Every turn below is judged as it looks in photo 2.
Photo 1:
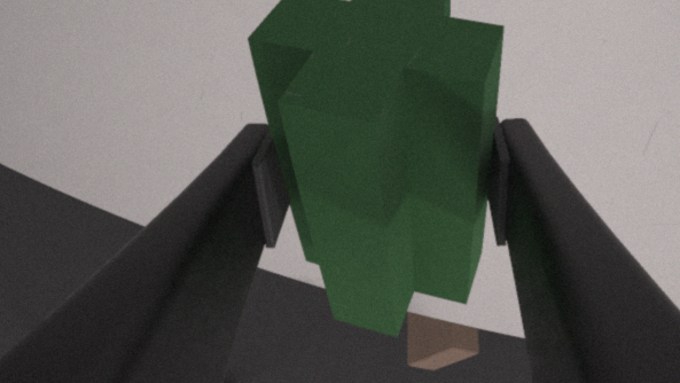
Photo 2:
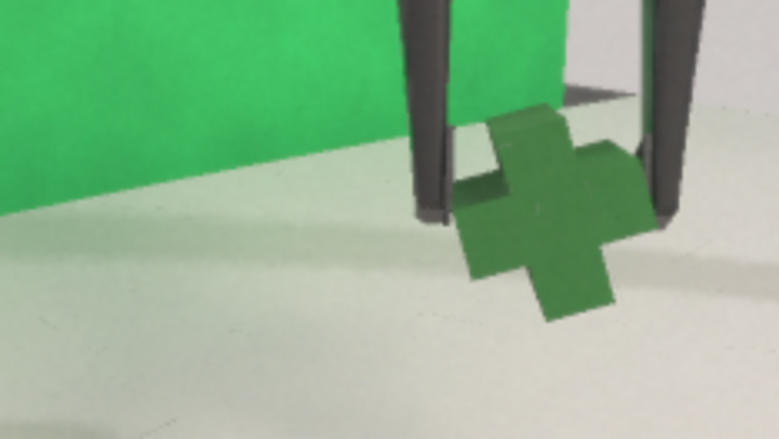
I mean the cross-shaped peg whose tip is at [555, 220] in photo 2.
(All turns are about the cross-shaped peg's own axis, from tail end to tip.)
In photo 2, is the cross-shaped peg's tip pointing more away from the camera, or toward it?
toward
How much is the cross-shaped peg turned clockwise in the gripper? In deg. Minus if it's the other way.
-17.7
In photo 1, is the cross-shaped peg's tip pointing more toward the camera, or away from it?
away
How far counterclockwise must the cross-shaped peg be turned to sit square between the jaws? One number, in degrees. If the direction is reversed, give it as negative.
-17.7
